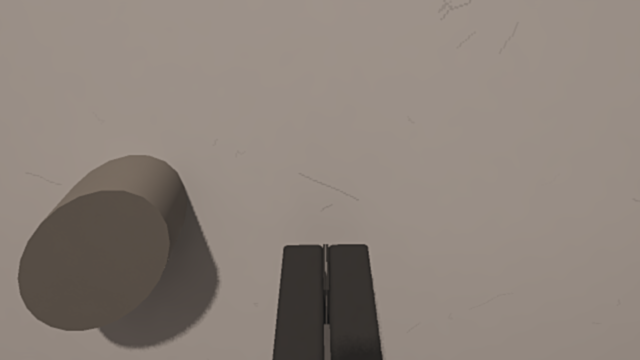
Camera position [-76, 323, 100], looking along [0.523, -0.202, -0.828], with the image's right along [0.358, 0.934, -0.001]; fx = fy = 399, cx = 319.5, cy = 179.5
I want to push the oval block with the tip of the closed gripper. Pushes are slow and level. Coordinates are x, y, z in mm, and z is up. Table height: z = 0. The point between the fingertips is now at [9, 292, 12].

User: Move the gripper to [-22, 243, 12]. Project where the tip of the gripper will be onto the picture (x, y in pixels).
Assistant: [132, 234]

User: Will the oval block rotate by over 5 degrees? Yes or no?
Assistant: Yes
